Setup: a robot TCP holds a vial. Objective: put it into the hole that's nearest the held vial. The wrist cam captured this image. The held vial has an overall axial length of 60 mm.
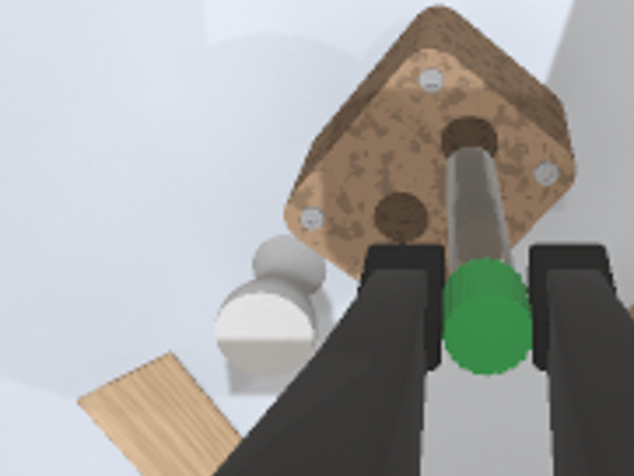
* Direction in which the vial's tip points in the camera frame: [-0.05, -0.37, 0.93]
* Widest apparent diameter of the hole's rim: 58 px
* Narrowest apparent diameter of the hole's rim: 54 px
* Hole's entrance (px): [469, 142]
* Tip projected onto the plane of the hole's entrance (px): [471, 138]
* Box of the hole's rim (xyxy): [440, 115, 498, 169]
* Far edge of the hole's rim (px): [468, 169]
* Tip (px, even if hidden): [470, 168]

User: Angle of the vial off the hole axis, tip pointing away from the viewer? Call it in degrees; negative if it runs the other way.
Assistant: 5

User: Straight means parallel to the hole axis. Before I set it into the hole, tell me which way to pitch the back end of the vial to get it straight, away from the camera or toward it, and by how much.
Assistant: Away from the camera by 5°
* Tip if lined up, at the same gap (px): [468, 172]
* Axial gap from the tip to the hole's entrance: 13.7 mm
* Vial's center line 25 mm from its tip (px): [476, 222]

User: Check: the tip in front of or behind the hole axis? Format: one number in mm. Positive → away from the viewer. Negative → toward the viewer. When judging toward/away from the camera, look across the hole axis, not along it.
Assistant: -0.8
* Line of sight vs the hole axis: 21 degrees
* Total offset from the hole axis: 0.9 mm
